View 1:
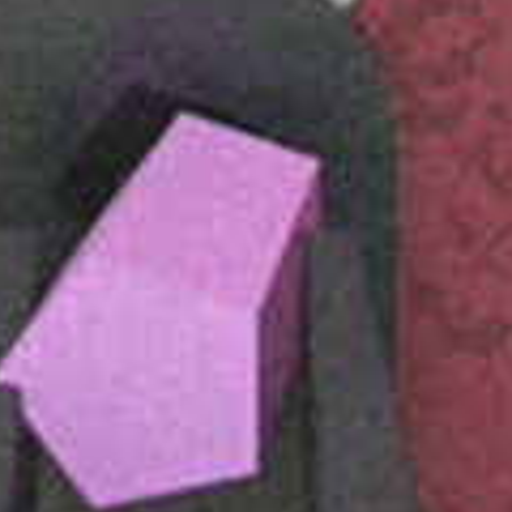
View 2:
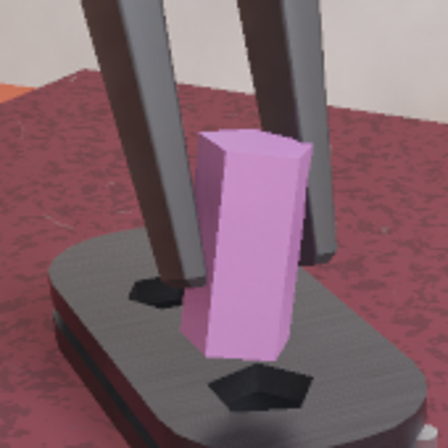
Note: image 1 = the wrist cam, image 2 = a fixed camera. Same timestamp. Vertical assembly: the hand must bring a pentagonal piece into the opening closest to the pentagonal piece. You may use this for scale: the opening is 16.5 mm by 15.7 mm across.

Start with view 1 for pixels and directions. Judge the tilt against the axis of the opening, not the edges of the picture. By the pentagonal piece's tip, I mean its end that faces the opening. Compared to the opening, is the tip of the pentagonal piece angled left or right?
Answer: Right.
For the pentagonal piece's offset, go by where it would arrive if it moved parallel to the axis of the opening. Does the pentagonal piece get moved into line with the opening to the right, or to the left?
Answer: left
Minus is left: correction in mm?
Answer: -3.9 mm
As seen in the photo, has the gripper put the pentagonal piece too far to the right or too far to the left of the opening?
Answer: It has put it too far to the right.
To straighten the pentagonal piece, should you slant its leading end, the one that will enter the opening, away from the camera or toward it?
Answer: away
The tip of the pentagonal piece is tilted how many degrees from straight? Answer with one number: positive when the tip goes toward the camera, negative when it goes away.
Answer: +2°
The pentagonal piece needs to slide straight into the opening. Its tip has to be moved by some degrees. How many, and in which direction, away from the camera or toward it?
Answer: 2 degrees, away from the camera.
